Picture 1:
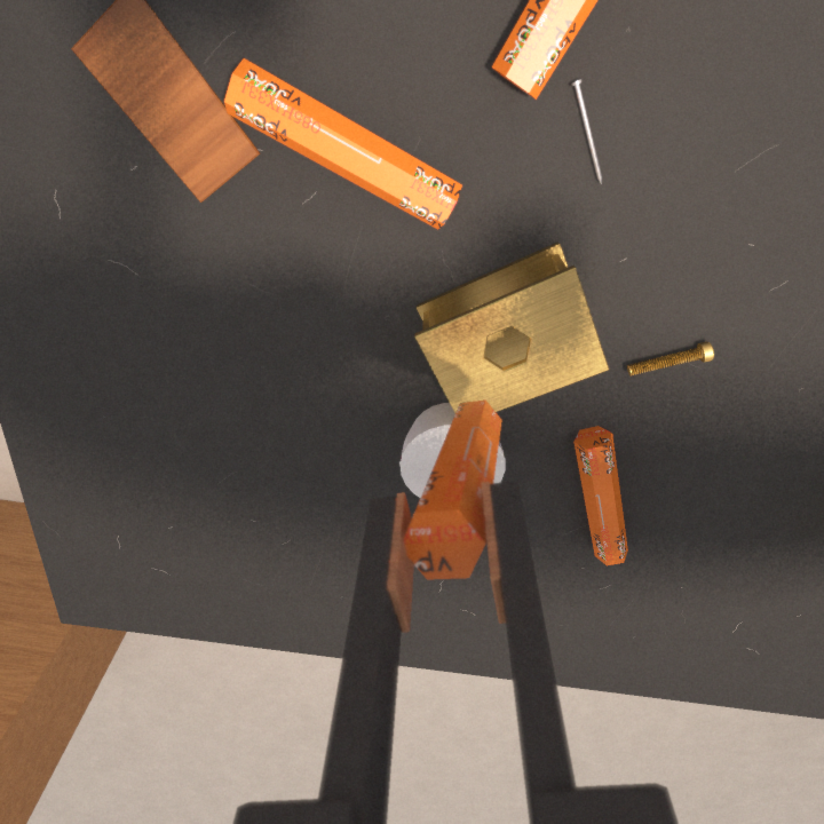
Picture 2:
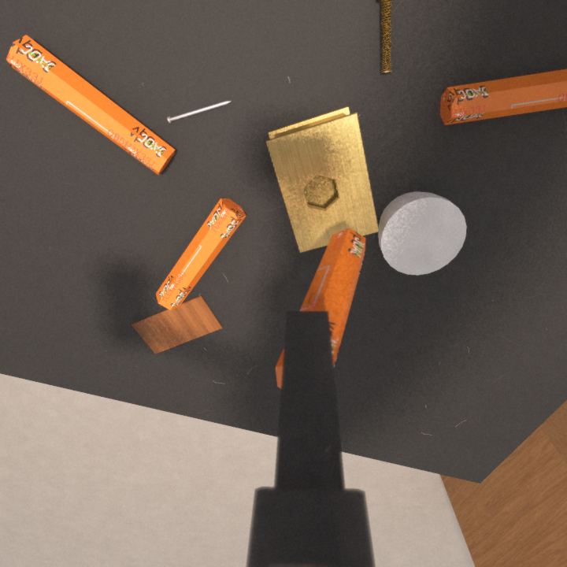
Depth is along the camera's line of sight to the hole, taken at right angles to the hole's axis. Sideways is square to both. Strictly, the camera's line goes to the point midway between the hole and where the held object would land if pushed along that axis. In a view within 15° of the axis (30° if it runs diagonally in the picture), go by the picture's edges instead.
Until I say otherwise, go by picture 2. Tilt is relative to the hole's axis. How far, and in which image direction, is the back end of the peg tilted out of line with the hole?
19° to the left
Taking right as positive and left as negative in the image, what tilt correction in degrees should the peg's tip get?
-19°
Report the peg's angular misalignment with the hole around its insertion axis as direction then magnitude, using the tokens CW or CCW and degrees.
CW 14
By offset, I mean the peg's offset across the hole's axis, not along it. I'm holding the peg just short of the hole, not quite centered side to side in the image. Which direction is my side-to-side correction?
Leftward.
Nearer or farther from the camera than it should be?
farther
